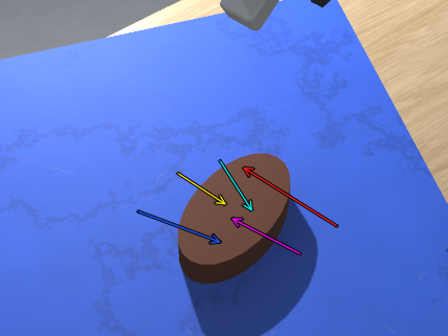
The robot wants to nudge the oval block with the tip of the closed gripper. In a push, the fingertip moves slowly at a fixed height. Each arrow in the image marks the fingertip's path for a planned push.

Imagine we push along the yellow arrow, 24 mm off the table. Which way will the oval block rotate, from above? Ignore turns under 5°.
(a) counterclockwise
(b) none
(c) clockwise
b
